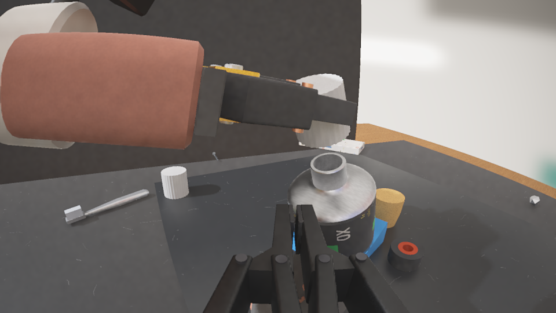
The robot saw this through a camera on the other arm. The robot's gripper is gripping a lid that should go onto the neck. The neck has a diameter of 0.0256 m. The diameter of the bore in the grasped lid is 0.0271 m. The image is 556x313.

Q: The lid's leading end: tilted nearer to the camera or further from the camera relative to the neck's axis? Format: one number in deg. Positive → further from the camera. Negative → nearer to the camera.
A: 4.1
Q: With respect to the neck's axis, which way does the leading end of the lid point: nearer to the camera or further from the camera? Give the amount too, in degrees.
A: further, 4.1°
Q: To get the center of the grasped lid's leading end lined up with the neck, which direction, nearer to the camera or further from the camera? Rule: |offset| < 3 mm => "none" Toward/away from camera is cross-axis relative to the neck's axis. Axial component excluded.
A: further
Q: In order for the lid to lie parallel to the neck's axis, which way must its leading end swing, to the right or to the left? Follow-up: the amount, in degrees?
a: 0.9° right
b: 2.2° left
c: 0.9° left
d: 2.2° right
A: b
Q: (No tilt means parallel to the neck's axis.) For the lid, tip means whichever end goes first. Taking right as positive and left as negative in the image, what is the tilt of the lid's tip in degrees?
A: 2.2°
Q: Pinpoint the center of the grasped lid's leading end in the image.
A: (323, 132)
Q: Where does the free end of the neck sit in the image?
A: (327, 162)
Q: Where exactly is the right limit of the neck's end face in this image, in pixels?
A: (345, 159)
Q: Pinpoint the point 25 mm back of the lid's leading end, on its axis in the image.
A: (315, 94)
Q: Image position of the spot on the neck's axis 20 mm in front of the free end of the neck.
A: (324, 137)
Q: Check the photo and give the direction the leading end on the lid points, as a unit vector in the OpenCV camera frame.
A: [0.26, 0.79, 0.56]
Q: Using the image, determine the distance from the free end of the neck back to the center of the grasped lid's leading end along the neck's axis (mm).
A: 29 mm
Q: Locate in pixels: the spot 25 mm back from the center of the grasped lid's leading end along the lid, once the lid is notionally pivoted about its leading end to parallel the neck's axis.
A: (317, 93)
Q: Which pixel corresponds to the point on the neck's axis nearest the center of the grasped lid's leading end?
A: (322, 125)
